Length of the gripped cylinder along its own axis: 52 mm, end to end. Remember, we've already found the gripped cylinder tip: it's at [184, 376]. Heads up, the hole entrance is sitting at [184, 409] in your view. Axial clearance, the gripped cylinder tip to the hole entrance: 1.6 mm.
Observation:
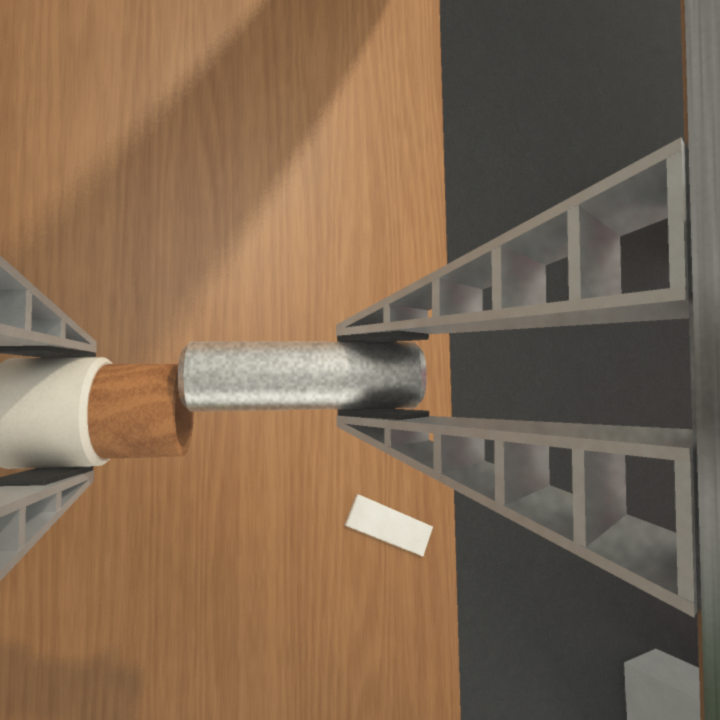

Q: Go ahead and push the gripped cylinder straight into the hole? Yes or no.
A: No. Shift the gripped cylinder 7 mm toward the bottom of the picture and 7 mm away from the viewer. Then push it straight in.
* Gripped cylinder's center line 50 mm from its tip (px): [409, 375]
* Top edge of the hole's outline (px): [184, 373]
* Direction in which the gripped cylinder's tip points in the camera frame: [-0.99, 0.00, -0.13]
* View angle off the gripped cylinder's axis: 77 deg
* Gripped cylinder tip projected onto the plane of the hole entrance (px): [177, 376]
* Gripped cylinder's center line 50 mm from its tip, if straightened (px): [409, 374]
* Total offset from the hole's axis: 10 mm
